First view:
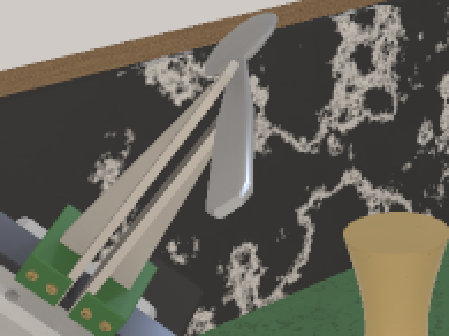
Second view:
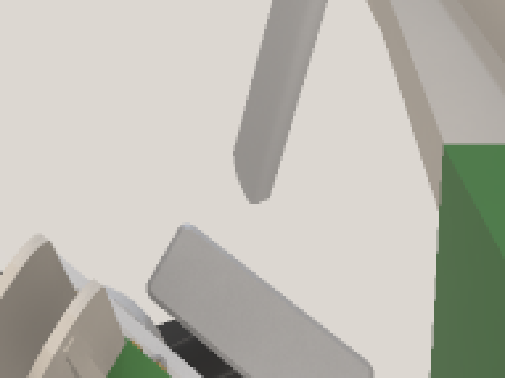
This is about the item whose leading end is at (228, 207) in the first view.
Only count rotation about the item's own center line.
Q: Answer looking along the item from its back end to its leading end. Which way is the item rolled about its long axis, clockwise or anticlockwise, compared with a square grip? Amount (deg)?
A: anticlockwise, 18.0°
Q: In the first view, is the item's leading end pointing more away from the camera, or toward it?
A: toward
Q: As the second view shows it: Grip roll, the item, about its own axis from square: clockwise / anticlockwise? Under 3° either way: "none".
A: anticlockwise
